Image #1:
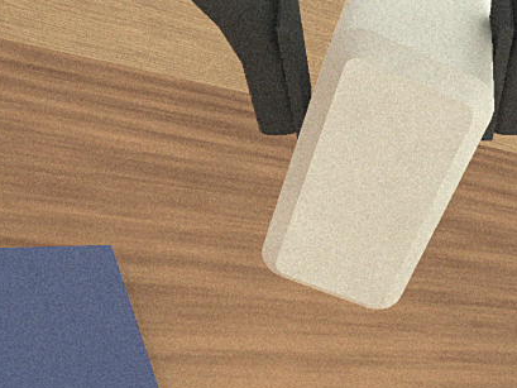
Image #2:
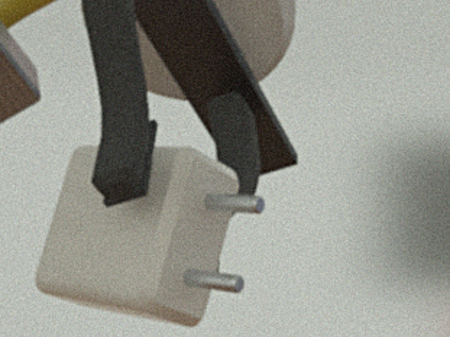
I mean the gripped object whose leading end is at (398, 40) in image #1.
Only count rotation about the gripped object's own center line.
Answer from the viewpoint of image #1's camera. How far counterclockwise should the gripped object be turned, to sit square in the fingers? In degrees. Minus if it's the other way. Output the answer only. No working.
22
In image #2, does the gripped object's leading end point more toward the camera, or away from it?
Toward
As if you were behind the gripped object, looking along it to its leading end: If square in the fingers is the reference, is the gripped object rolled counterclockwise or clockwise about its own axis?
Clockwise
